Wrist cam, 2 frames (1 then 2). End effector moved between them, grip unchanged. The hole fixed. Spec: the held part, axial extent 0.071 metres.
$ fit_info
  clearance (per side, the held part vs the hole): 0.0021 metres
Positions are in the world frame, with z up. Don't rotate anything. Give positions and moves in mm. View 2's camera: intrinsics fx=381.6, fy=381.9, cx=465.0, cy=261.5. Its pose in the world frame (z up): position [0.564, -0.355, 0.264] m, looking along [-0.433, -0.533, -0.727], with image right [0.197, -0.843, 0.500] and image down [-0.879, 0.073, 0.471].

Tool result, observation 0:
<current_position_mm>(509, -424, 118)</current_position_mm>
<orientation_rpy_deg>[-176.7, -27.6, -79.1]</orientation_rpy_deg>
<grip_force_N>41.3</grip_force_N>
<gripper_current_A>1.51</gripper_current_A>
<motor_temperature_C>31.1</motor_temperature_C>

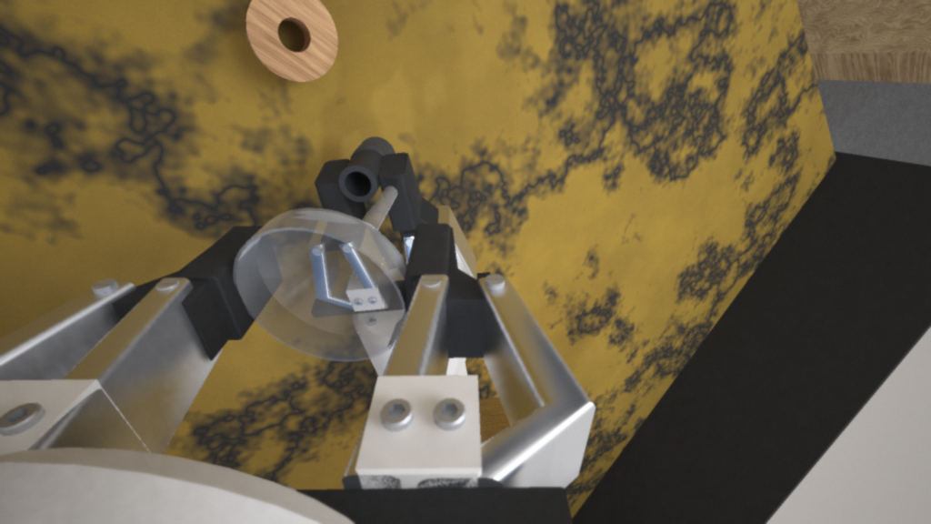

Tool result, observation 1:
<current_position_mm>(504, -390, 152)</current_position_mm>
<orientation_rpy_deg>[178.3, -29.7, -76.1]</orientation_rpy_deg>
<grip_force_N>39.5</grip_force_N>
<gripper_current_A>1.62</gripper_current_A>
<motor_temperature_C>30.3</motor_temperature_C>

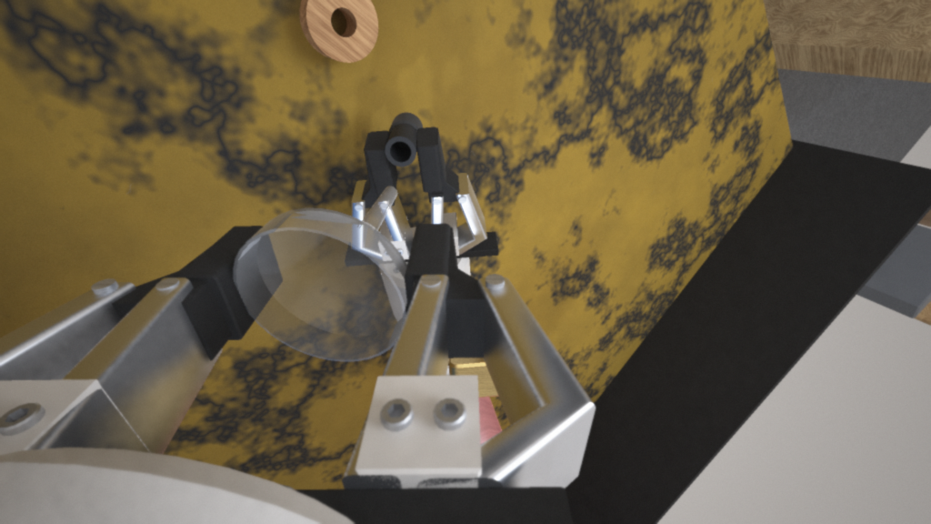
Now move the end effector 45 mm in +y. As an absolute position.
(504, -345, 152)
